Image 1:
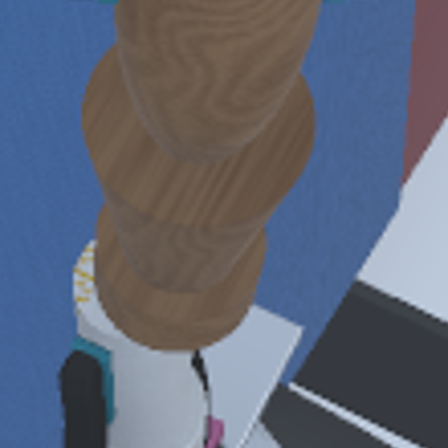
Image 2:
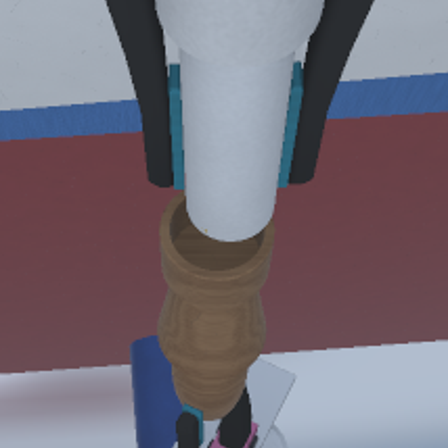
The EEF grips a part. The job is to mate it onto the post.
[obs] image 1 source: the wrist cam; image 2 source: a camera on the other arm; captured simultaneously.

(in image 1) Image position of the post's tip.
(134, 282)

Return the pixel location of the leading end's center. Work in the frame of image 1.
(175, 277)

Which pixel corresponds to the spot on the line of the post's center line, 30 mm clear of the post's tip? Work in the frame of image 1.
(131, 161)

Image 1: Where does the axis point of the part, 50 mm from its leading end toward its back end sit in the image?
(209, 46)

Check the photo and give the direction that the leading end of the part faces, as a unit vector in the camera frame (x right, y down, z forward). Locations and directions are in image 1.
[-0.05, 0.28, 0.96]

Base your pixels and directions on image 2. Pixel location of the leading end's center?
(217, 228)

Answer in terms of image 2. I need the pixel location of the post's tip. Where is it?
(230, 202)

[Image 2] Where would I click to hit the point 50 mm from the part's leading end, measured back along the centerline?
(210, 355)

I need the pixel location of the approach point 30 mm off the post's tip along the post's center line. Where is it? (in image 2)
(226, 285)

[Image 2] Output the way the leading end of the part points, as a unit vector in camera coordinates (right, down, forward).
[0.01, -0.33, -0.94]

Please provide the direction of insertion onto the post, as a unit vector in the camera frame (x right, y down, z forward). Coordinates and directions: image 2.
[-0.01, -0.29, -0.96]

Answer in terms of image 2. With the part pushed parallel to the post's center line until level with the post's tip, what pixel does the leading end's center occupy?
(217, 224)

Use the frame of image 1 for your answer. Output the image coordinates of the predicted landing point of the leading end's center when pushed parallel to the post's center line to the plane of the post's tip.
(175, 281)

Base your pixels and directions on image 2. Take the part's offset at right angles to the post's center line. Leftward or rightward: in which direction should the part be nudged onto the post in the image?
Rightward

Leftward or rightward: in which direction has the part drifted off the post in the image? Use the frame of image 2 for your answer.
Leftward

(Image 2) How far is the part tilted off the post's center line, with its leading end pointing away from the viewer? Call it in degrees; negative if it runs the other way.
3

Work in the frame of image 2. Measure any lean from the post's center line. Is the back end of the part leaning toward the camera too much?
Yes

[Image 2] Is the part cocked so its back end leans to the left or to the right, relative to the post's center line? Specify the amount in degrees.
left, 1°

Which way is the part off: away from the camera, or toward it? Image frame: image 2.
toward

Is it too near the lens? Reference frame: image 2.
Yes

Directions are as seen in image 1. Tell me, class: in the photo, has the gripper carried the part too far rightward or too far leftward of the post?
It has carried it too far rightward.

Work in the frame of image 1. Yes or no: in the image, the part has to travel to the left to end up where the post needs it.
Yes
